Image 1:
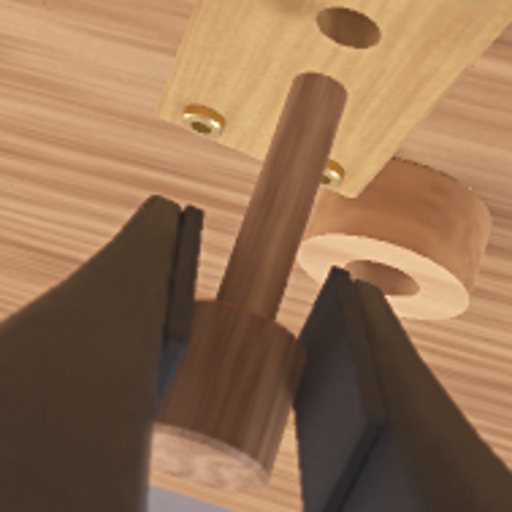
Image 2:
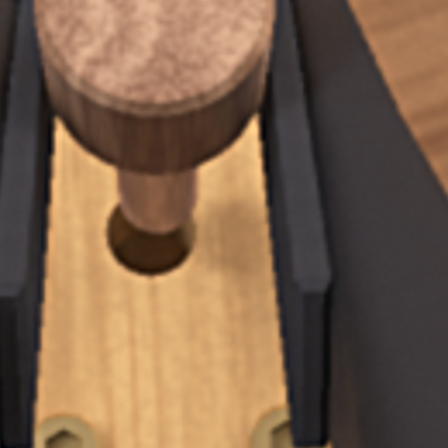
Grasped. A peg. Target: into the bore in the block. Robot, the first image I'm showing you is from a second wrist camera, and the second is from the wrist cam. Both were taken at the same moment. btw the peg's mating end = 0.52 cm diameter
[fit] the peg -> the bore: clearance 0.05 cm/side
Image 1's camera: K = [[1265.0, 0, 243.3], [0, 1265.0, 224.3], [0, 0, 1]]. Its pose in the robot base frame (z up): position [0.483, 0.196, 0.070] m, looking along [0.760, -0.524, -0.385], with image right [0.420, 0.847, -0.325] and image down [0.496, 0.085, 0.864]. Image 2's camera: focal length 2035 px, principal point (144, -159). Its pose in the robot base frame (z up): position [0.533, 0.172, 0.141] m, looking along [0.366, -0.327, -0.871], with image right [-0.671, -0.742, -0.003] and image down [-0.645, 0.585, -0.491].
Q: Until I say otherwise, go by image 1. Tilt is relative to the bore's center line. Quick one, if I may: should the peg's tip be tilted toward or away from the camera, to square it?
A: Toward
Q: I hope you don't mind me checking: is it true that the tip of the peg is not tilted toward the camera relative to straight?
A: Yes
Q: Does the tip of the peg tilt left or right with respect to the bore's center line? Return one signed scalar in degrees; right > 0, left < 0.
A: -1
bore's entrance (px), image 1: (348, 28)
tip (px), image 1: (319, 90)
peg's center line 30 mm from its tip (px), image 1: (216, 393)
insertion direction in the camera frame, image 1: [0.32, -0.86, 0.38]
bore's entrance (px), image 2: (151, 232)
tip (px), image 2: (158, 193)
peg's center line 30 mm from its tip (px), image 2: (155, 37)
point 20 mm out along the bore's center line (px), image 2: (151, 124)
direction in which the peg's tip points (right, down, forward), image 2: [0.01, 0.43, 0.90]
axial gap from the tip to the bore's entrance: 7 mm
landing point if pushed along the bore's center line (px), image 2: (157, 227)
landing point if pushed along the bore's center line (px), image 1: (342, 27)
